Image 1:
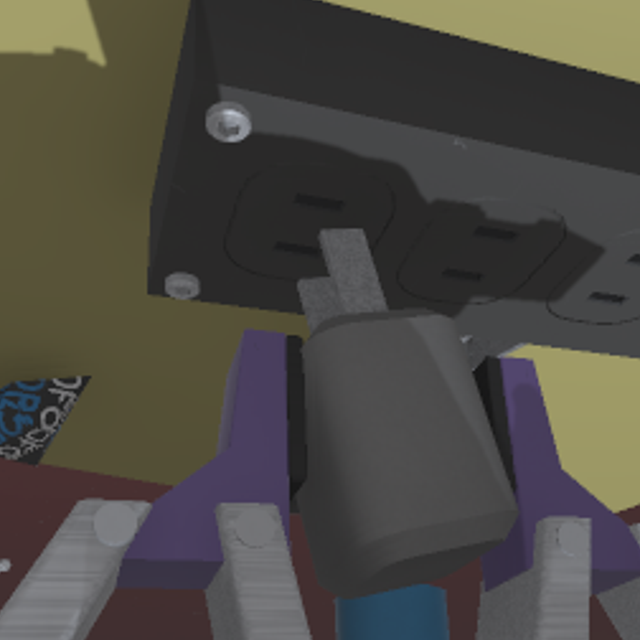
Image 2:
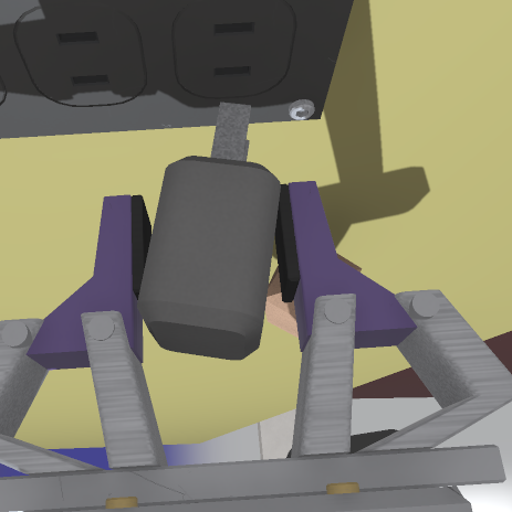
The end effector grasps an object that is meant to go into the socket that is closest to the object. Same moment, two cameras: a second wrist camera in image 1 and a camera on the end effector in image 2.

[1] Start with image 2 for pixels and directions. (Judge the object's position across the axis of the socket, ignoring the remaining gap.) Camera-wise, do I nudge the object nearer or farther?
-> nearer

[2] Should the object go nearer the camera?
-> Yes

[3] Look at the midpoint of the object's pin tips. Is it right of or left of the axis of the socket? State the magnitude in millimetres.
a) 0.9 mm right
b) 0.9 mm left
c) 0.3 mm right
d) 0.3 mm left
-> b

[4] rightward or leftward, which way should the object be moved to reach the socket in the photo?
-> rightward

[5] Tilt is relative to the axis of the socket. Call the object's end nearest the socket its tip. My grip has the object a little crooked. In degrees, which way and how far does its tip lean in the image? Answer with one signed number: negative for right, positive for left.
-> -13°

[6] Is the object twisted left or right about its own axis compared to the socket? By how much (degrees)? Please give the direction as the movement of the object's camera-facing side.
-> 2° left

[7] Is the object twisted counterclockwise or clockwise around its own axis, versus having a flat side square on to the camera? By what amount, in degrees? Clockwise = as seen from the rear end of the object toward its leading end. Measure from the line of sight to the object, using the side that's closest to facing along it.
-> 5° counterclockwise

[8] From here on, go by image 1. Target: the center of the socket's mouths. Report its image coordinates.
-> (307, 228)

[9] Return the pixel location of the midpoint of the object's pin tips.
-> (327, 255)

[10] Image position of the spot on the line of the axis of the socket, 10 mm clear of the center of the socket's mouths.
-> (310, 280)

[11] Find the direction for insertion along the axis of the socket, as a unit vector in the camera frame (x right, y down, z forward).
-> [-0.06, -0.93, 0.37]

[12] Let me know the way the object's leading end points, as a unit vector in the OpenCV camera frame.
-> [-0.26, -0.92, 0.29]

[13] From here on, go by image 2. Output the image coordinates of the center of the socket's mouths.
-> (233, 51)

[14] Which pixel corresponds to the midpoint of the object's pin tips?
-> (235, 122)

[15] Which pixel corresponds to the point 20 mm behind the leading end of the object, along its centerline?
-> (222, 205)

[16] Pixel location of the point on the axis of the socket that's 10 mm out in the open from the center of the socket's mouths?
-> (237, 91)

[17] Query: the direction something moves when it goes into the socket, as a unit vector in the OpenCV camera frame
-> [-0.06, -0.93, 0.37]

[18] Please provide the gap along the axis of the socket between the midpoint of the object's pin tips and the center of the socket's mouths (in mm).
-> 11.3

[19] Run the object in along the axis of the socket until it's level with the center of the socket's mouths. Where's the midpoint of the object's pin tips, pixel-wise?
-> (231, 80)

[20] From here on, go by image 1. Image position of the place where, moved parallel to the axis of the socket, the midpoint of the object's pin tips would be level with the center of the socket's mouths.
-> (324, 193)
